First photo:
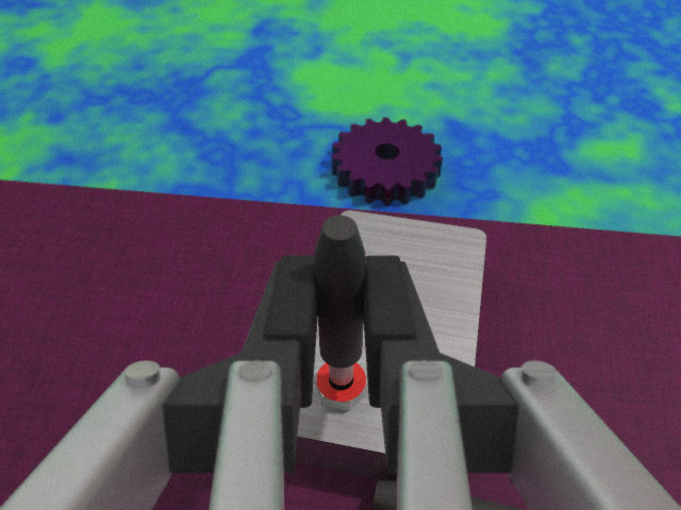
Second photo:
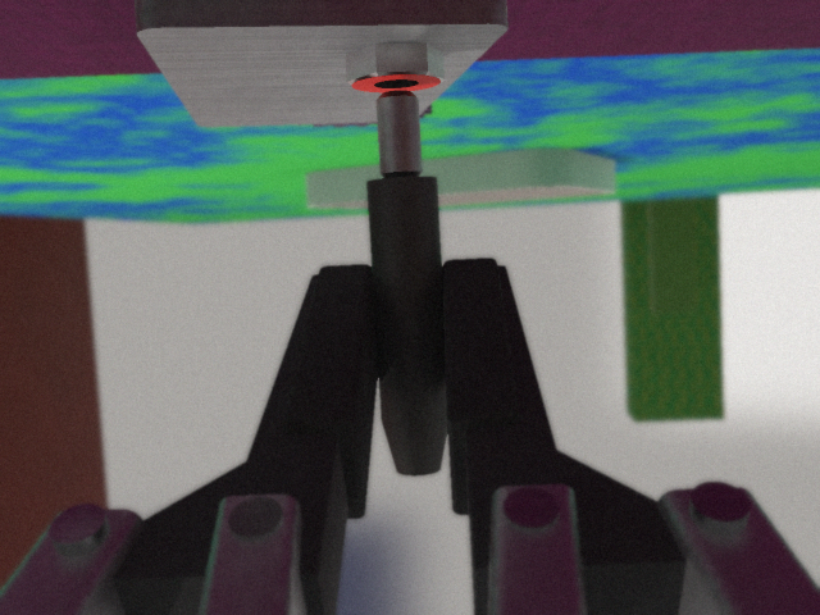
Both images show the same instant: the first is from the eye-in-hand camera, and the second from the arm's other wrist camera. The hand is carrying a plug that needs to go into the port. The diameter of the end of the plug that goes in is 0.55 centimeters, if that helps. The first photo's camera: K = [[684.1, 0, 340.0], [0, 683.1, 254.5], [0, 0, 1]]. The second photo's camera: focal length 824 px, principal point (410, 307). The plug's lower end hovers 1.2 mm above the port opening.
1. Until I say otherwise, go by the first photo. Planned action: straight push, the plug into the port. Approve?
Yes. It's lined up and straight, so guide it straight in.
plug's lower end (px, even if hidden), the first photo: (341, 376)
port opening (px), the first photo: (341, 379)
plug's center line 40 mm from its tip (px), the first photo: (340, 262)
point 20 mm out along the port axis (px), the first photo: (341, 328)
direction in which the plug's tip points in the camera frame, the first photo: [0.01, 0.66, 0.75]
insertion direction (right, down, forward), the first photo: [0.00, 0.66, 0.75]
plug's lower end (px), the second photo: (396, 93)
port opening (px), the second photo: (396, 83)
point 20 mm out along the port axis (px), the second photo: (404, 240)
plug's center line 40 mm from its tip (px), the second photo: (414, 401)
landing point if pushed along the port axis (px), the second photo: (396, 83)
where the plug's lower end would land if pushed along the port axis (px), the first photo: (341, 379)

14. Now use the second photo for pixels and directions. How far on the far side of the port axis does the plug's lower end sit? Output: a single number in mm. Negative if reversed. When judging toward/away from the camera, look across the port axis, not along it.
0
